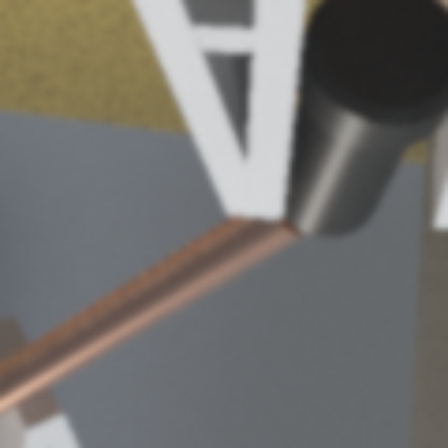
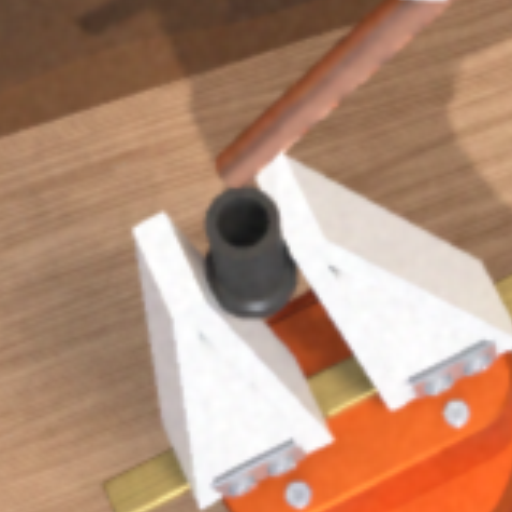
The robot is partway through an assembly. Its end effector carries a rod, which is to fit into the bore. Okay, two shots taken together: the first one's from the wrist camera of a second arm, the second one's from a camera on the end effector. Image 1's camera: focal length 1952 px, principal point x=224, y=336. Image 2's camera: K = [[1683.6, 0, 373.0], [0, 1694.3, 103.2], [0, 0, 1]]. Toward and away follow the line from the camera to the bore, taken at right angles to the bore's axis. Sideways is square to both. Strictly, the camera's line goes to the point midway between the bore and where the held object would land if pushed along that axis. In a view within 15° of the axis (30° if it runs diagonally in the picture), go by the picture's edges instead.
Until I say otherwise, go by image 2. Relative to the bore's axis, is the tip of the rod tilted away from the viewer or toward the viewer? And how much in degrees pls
2 deg toward

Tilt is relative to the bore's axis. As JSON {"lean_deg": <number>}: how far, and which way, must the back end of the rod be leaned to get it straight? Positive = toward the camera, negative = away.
{"lean_deg": 2}

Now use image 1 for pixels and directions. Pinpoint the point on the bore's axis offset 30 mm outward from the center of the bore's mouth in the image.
x=265, y=318

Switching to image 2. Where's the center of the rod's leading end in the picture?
x=233, y=168

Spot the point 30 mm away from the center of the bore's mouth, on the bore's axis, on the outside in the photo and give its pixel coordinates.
x=227, y=135

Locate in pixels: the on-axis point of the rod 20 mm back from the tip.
x=316, y=93

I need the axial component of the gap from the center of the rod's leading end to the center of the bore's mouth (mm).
11.2

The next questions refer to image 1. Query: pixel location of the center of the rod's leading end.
x=292, y=210

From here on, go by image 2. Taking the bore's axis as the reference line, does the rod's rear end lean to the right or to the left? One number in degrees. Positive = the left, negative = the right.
-30

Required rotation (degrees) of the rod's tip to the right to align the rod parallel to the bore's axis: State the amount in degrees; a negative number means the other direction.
30

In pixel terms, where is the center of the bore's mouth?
x=243, y=222

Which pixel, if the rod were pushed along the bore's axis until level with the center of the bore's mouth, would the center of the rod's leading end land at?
x=239, y=198

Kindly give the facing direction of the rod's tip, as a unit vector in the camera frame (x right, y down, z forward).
[-0.51, 0.43, 0.75]

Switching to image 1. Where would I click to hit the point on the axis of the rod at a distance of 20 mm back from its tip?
x=158, y=292

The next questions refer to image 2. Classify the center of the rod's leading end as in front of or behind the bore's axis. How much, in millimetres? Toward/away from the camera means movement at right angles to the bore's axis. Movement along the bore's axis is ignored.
3.0 mm behind

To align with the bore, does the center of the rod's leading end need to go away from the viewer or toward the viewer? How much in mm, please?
3.0 mm toward

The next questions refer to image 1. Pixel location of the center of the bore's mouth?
x=325, y=186

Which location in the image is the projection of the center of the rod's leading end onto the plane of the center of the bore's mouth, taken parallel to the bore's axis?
x=316, y=154

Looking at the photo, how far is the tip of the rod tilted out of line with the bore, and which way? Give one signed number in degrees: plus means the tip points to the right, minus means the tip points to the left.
26°
